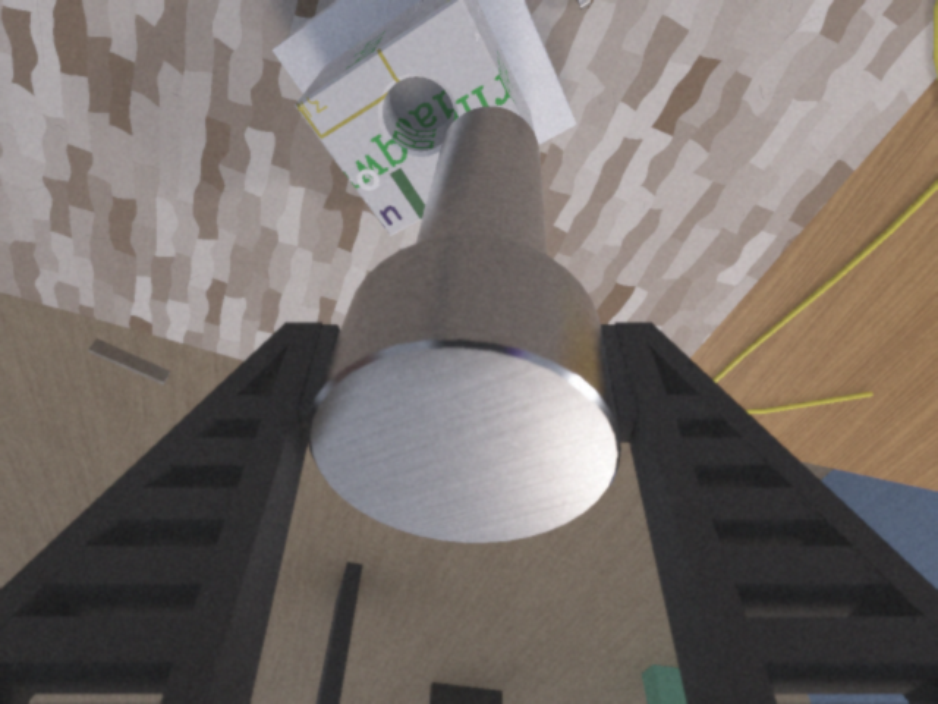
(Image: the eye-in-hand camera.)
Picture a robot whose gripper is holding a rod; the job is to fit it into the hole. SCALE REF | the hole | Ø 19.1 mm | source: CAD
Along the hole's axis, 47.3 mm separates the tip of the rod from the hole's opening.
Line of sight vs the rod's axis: 21.9°
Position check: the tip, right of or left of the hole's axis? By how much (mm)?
Right, 16.6 mm
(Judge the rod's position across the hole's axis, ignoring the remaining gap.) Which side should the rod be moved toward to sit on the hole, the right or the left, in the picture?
left
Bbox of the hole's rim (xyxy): [381, 78, 454, 152]
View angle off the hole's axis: 18.9°
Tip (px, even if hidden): [490, 153]
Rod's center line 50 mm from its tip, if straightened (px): [496, 311]
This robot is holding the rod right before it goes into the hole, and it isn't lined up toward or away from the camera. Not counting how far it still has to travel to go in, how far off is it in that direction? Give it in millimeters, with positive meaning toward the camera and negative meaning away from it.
+11.3 mm
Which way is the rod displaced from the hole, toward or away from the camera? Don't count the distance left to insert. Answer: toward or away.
toward
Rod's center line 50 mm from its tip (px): [475, 314]
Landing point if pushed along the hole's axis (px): [487, 80]
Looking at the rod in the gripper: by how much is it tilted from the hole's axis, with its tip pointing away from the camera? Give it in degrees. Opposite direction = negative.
-1.0
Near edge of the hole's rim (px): [421, 78]
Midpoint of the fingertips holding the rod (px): [468, 335]
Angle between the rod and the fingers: 5.2°
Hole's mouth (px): [418, 116]
